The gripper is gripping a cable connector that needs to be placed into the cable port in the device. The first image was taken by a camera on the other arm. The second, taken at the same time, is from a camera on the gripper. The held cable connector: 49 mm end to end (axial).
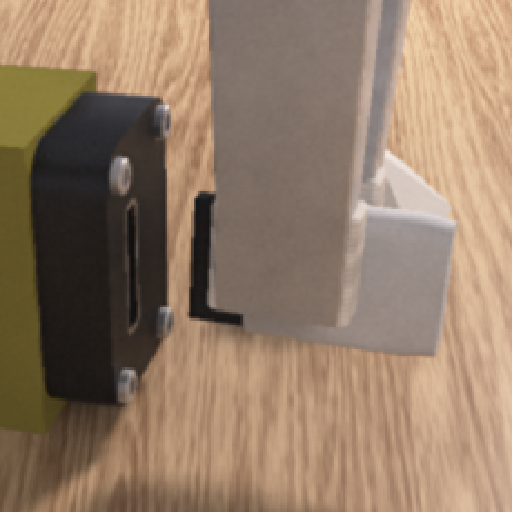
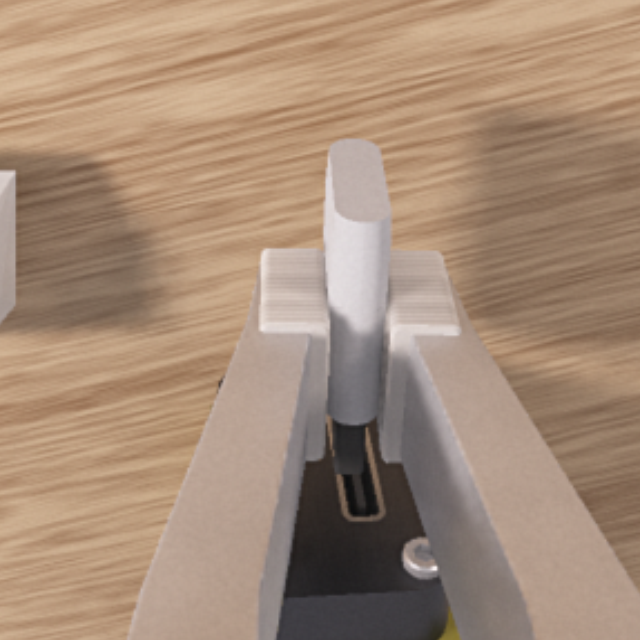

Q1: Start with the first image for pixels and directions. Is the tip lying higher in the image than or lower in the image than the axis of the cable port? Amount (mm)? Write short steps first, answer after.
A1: Tip at x=194, y=255, cable port at x=132, y=267
Gap along the axis ≈ 12.1 mm
Pushed straight in, it lands at x=135, y=249
Its miss has a component of 18.9 px toward the top of the picture
Scale that way ≈ 5.11 px/mm
Offset = 18.9 / 5.11 = 3.7 mm
Answer: 3.7 mm higher

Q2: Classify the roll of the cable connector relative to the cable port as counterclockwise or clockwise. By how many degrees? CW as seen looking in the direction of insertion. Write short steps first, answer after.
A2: Across its tip, its midline runs from x=191, y=315 to x=196, y=193
Matched to the cable port, that would run from x=192, y=312 to x=195, y=195
So it's rolled about 5° clockwise
Answer: 5° clockwise

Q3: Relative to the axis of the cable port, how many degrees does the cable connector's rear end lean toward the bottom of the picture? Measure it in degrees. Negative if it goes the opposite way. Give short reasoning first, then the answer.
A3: Tip at x=194, y=255
30 mm back along its center line: x=345, y=276
If it were straight, that would be at x=346, y=273
The difference has a component of 4.0 px toward the bottom of the picture
At about 5.34 px/mm, that's 4.0 / 5.34 = 0.7 mm
Its rear end leans asin(0.7 / 30) = 1° that way, so its tip points toward the top of the picture
Answer: 1

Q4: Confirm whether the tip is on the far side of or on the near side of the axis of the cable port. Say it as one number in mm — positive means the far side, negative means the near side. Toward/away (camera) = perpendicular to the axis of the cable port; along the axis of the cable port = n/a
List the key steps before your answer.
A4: The first image: tip at x=194, y=255, cable port at x=132, y=267
The second image: tip at x=344, y=422, cable port at x=353, y=460
Let g be the gap along the axis, d the offset away from the first image's camera, and s the offset downward in the first image
s ≈ -3.7 mm
In the first image it looks 11.8 mm out along the axis: 0.96 g + 0.28 d = 11.8
In the second image it looks -2.0 mm across the axis (right is positive): -0.95 d + 0.3 s = -2.0
Solving: g = 12.0 mm, d = 0.9 mm
Answer: 0.9
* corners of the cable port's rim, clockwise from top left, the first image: x=134, y=201, x=137, y=319, x=129, y=332, x=125, y=212
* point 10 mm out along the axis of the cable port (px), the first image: x=180, y=273
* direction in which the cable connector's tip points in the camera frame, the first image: [-0.94, -0.19, 0.29]
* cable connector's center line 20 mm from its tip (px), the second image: x=349, y=329
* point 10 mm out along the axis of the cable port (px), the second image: x=356, y=418
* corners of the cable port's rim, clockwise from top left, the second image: x=330, y=411, x=358, y=409, x=380, y=516, x=349, y=517
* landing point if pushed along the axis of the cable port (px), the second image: x=342, y=472

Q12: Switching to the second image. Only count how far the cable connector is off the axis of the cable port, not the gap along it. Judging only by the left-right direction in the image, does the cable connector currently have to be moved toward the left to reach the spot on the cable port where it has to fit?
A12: No

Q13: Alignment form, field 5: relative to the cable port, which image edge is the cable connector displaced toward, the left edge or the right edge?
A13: Left edge
